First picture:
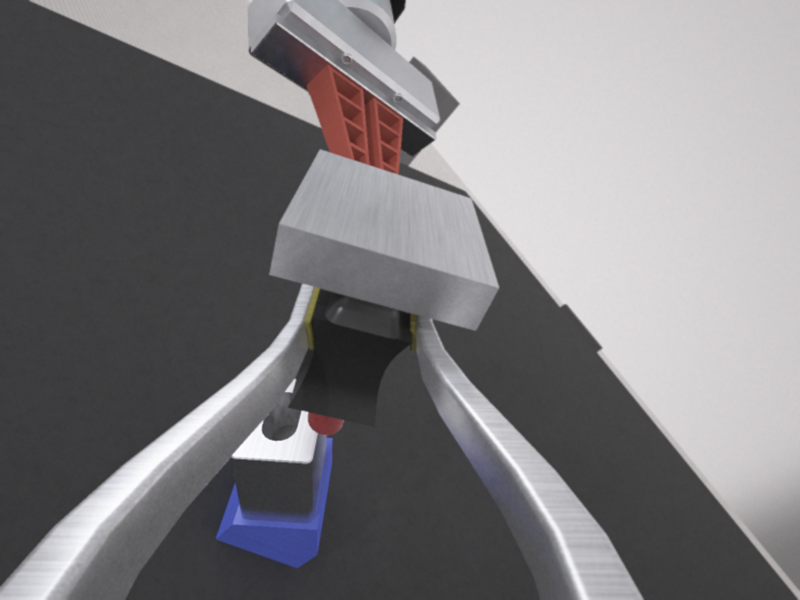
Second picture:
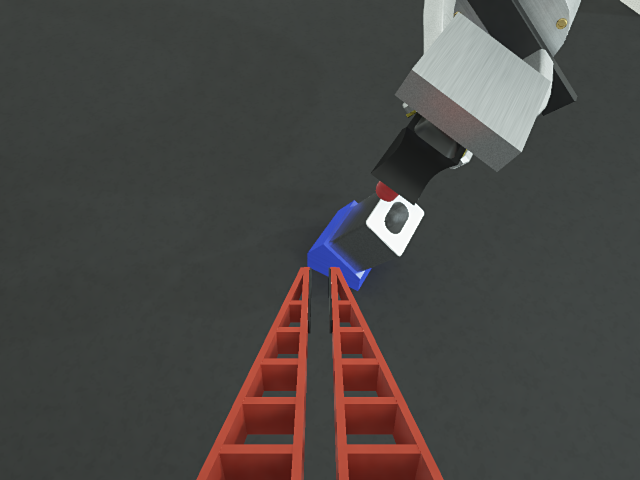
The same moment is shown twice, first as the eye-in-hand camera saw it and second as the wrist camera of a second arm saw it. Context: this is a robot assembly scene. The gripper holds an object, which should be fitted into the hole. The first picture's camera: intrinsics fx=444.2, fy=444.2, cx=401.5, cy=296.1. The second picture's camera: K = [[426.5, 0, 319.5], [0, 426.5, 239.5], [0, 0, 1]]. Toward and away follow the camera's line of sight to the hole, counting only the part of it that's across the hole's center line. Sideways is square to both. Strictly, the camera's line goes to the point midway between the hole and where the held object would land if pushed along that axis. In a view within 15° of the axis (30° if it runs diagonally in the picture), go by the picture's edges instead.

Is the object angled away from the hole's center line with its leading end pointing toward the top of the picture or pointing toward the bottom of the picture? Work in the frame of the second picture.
down

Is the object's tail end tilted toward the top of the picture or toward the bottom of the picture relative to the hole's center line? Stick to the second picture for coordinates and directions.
up

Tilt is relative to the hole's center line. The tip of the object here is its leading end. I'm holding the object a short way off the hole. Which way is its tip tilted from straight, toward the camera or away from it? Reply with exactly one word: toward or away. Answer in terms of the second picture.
away

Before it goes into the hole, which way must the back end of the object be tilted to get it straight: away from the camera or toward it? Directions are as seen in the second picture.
The back end must be tilted 5° away from the camera.

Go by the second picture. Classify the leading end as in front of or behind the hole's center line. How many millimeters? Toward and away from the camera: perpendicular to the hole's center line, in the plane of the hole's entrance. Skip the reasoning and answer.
2.2 mm in front

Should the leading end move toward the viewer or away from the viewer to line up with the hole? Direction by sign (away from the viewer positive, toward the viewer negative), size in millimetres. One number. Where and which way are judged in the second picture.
2.2

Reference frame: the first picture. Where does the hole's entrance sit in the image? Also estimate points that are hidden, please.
[282, 415]

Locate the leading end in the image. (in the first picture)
[326, 409]

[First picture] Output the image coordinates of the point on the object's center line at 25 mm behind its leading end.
[346, 352]

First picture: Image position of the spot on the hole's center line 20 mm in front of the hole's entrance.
[279, 370]

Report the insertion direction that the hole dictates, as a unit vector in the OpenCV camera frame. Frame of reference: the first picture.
[-0.11, 0.81, 0.57]

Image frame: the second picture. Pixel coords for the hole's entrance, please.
[396, 217]

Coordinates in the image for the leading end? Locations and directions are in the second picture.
[389, 186]

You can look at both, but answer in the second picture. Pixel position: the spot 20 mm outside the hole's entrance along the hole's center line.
[425, 202]

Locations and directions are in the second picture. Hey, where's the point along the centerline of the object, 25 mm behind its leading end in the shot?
[416, 155]

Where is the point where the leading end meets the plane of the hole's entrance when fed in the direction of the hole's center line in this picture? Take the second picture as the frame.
[379, 193]

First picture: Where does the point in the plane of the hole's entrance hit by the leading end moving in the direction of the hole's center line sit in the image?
[326, 426]
